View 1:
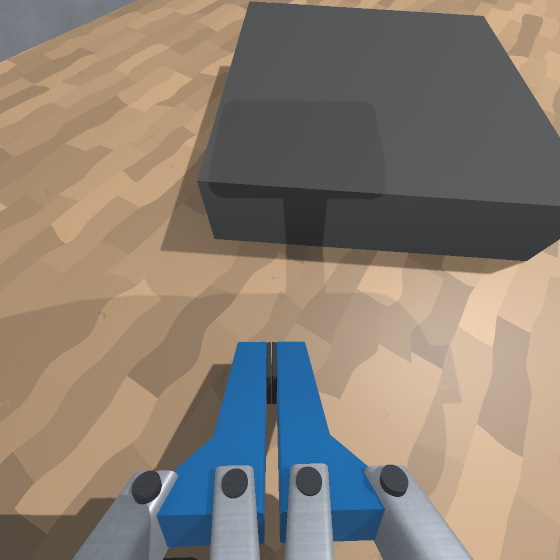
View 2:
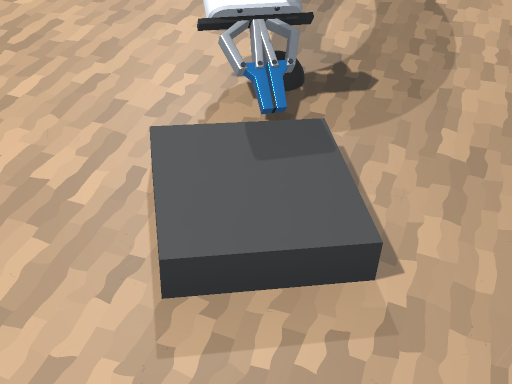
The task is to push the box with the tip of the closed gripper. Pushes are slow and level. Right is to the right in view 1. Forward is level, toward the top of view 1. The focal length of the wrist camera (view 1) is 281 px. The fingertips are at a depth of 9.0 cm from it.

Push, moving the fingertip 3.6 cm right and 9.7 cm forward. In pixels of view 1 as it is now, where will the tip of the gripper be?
(348, 154)

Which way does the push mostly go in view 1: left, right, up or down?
up

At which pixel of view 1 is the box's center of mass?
(367, 112)

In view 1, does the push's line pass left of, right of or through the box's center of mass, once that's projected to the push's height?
Through it

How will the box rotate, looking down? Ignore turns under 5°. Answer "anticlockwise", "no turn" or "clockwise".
no turn
